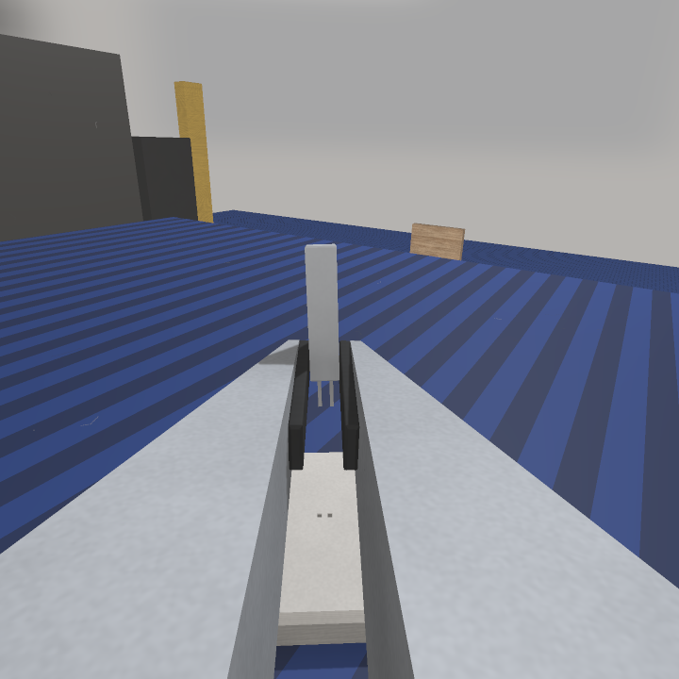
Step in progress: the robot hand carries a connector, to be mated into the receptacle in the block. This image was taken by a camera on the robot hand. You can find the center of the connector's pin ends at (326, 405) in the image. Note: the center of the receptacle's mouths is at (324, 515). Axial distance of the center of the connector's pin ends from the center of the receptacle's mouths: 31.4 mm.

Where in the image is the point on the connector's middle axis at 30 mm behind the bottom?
(321, 266)
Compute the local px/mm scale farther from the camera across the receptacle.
3.0
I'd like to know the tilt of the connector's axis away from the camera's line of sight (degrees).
64 deg
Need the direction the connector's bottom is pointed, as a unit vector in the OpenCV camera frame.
[0.02, 0.95, 0.30]
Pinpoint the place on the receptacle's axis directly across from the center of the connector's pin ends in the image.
(326, 404)
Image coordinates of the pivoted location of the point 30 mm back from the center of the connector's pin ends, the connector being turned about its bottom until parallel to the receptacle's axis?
(327, 270)
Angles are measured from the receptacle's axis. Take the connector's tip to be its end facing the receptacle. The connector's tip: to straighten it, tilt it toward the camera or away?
Away, by 6°.
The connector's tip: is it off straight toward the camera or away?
Toward, by 6°.
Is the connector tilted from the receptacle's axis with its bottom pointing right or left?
Right
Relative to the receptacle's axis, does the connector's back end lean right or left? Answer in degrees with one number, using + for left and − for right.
+2
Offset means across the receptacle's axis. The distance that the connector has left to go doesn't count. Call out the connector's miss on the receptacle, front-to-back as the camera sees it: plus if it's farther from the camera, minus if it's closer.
-1 mm
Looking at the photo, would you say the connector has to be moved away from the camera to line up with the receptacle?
Yes
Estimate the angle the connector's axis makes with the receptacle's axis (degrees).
6 deg
